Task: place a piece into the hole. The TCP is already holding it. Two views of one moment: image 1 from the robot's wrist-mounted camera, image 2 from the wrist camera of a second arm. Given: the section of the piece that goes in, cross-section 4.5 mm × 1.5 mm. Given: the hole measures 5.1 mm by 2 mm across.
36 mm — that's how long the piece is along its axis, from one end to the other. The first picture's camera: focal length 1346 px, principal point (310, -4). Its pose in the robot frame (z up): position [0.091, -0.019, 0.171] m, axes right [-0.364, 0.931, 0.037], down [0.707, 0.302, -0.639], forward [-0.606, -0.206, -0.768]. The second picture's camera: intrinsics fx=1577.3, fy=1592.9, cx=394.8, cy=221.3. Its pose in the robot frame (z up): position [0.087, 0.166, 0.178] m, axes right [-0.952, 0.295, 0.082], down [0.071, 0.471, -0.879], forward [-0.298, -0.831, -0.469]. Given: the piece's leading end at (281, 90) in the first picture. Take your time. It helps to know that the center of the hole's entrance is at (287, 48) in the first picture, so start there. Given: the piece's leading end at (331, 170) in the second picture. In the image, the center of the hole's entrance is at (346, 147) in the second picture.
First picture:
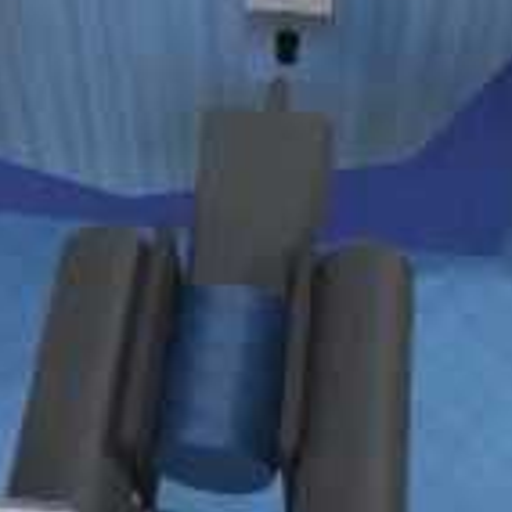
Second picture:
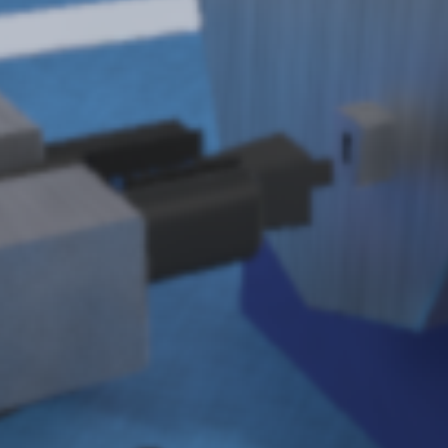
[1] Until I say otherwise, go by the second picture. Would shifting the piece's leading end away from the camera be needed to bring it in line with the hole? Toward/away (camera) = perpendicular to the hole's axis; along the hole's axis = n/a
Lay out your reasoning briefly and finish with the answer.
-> The second picture: tip at (331, 170), hole at (346, 147)
The first picture: tip at (281, 90), hole at (287, 48)
Let g be the gap along the axis, d the offset away from the second picture's camera, and s the offset downward in the second picture
s ≈ 3.0 mm
In the second picture it looks 3.0 mm out along the axis: 0.86 g + 0.51 d = 3.0
In the first picture it looks -0.1 mm across the axis (right is positive): -0.84 d + 0.54 s = -0.1
Solving: g = 2.3 mm, d = 2.0 mm
Answer: No
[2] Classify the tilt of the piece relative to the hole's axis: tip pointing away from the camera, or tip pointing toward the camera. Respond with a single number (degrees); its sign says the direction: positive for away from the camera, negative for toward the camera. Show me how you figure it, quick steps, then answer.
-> If it were straight, the piece would be seen about 60° from end-on
It's seen about 64° from end-on
Its tail end leans 64 - 60 = 4° away from the camera, so its tip points toward the camera
Answer: -4
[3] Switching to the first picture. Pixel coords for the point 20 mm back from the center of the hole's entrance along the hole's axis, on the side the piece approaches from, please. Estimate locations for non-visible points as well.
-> (265, 238)
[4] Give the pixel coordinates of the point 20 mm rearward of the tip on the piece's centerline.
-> (245, 284)
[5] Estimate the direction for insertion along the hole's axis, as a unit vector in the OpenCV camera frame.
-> [0.08, -0.76, 0.64]
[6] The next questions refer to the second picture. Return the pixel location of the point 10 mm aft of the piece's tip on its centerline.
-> (274, 183)
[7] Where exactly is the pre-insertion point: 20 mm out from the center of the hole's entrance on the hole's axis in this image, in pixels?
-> (232, 172)
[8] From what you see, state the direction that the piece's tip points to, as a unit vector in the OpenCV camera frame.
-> [0.86, -0.20, 0.47]
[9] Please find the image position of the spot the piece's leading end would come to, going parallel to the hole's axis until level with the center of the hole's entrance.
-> (343, 167)
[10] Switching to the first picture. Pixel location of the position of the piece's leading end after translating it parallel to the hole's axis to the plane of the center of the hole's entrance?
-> (283, 71)
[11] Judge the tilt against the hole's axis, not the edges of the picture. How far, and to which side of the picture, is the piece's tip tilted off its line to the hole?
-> 3° to the right
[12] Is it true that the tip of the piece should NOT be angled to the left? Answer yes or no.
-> no
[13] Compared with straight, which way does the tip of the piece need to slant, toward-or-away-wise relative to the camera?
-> Away from the camera
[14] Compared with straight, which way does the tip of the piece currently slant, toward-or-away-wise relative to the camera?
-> Toward the camera
